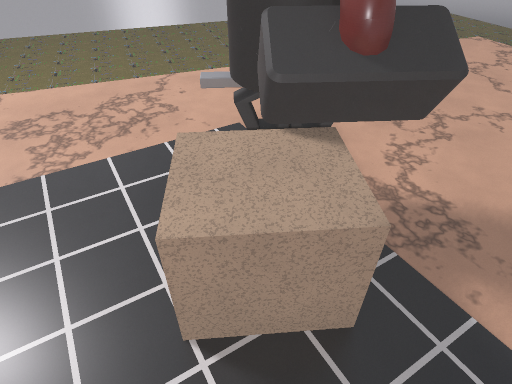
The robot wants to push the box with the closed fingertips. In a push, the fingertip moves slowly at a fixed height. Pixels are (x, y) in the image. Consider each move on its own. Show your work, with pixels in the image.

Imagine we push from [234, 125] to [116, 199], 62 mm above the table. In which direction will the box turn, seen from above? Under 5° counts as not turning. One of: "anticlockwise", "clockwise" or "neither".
Center of mass: [263, 227]
Looking along the push, its line passes 52 mm right of the center of mass.
Pushing on the right turns it counterclockwise.
Answer: anticlockwise

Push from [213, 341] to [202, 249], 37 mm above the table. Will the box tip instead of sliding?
Center of mass: [263, 227]
The push is 37 mm up, and the edge of the base is 40 mm past the center of mass.
Tipping takes table friction over about 1.1, and most tables have less.
Answer: No
